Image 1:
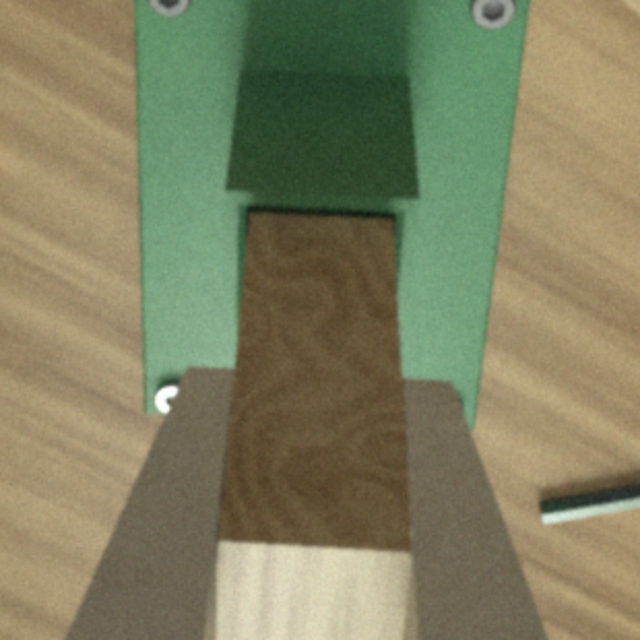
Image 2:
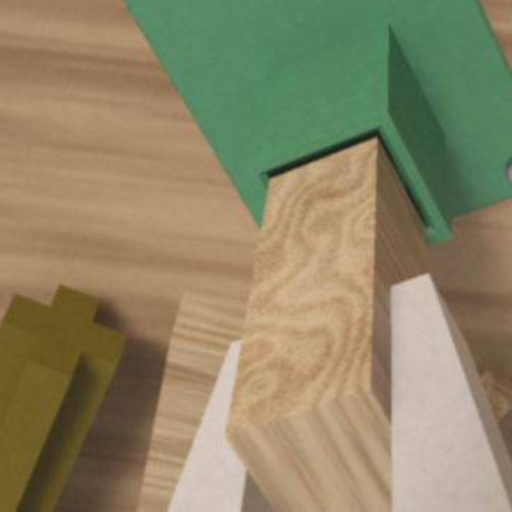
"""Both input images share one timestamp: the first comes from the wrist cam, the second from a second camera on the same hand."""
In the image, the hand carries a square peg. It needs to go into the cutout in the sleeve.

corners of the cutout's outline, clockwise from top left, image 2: x=265, y=176, x=378, y=132, x=429, y=230, x=319, y=269
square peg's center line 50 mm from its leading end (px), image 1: x=312, y=556
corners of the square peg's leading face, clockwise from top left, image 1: x=249, y=213, x=393, y=219, x=383, y=333, x=246, y=326
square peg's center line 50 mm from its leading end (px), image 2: x=334, y=424
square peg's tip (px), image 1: x=317, y=274

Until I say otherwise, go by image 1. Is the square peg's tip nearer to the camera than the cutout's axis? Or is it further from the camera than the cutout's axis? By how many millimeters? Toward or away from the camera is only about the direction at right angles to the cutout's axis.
nearer, 0.1 mm
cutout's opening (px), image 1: x=317, y=274
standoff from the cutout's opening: 0.2 mm
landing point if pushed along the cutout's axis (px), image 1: x=317, y=273
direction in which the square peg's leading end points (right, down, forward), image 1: [0.07, -0.51, 0.86]
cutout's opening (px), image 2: x=348, y=203

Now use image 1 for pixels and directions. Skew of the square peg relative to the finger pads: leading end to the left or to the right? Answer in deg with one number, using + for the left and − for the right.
0.4
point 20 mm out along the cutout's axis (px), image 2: x=343, y=277
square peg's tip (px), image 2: x=348, y=204

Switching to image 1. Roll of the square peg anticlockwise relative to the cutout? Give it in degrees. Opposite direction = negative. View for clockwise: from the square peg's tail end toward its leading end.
0.0
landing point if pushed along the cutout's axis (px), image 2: x=348, y=204
